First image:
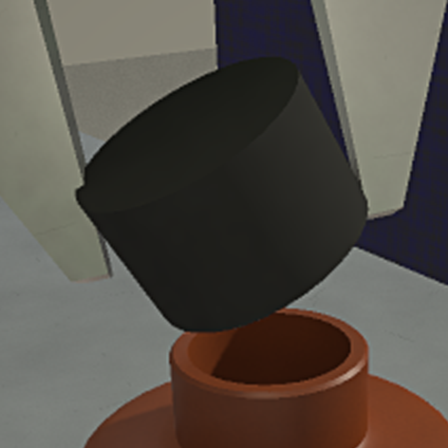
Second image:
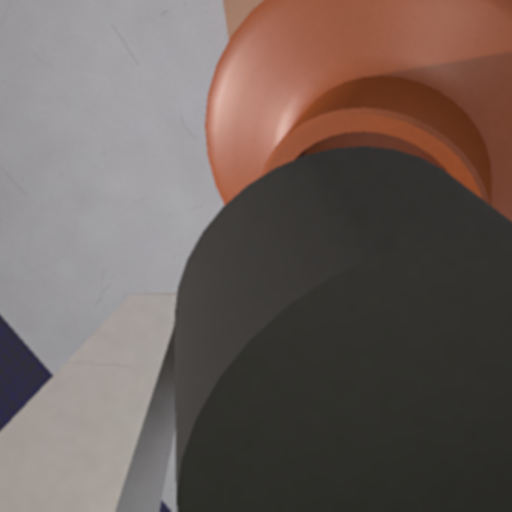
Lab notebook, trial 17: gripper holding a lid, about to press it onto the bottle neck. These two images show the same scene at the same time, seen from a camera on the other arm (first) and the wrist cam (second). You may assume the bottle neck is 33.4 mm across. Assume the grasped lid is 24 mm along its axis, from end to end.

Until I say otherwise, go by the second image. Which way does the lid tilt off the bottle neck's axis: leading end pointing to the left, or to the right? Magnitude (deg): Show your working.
Leading end at [347, 303]
20 mm back along its center line: [410, 424]
If it were straight, that would be at [296, 451]
The difference has a component of 99.0 px to the right
At about 11.81 px/mm, that's 99.0 / 11.81 = 8.4 mm
Its tail end leans asin(8.4 / 20) = 25° that way, so its leading end points to the left
So: 25 degrees left

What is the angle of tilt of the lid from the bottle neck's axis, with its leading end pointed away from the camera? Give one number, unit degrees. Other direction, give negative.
+15

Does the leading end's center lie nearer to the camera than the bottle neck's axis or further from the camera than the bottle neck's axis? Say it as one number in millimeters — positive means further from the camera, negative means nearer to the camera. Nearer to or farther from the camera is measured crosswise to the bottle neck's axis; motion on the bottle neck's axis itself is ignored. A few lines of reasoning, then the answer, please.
The second image: leading end at [347, 303], bottle neck at [369, 222]
The first image: leading end at [263, 251], bottle neck at [269, 346]
Let g be the gap along the axis, d the offset away from the second image's camera, and s the offset to the right in the second image
s ≈ 0.7 mm
In the second image it looks 9.5 mm out along the axis: 0.54 g + 0.84 d - 0.01 s = 9.5
In the first image it looks 15.3 mm out along the axis: 0.9 g + 0.43 d + 0.08 s = 15.3
Solving: g = 16.6 mm, d = 0.6 mm
So: +0.6

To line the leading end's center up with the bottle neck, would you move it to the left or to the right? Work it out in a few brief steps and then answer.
Leading end at [347, 303], bottle neck at [369, 222]
Gap along the axis ≈ 16.6 mm
Pushed straight on, it lands at [373, 227]
Its miss has a component of 5.3 px to the right
Scale that way ≈ 7.15 px/mm
Offset = 5.3 / 7.15 = 0.7 mm
So: Left
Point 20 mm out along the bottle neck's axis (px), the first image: [266, 233]
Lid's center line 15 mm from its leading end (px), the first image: [215, 177]
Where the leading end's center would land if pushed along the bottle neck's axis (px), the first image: [266, 344]

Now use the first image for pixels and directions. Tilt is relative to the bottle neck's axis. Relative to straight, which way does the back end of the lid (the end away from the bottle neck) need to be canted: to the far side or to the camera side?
Far side

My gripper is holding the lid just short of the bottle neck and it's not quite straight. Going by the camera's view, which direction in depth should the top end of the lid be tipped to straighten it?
Away from the camera
